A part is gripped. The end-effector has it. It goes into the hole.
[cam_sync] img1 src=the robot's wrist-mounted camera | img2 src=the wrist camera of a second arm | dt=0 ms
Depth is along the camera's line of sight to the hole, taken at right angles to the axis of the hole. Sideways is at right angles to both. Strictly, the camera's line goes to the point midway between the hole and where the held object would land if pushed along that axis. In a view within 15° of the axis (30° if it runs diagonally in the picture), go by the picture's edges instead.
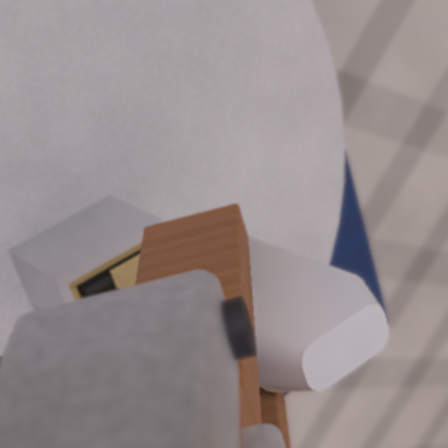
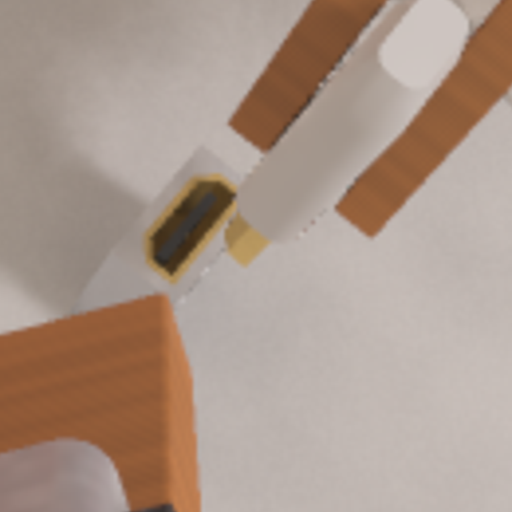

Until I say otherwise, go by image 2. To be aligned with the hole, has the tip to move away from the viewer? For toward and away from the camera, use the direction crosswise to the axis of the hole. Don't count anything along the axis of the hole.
Yes

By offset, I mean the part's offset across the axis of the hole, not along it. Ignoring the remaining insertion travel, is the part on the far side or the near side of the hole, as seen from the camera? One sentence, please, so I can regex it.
It is on the near side.

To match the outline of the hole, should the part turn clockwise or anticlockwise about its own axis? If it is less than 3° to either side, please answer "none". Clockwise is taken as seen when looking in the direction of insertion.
none
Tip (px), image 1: [156, 260]
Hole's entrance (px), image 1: [120, 276]
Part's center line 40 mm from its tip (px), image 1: [334, 341]
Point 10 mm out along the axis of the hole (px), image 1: [154, 294]
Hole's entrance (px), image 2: [189, 222]
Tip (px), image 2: [261, 214]
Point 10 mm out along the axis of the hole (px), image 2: [217, 185]
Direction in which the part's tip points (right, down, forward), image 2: [-0.34, 0.39, 0.86]
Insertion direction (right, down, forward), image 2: [-0.30, 0.41, 0.86]
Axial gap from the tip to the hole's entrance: 12.6 mm
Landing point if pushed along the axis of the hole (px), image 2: [225, 261]
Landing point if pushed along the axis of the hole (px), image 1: [113, 238]

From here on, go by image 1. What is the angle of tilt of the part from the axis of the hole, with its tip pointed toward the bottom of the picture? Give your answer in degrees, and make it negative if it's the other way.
1.1

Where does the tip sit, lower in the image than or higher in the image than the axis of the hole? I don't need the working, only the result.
Higher

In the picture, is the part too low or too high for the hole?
It's too high in the picture.

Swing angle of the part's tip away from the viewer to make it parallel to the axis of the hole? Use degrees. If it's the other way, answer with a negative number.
-2.5

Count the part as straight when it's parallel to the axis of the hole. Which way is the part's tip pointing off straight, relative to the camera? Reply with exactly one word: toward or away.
away
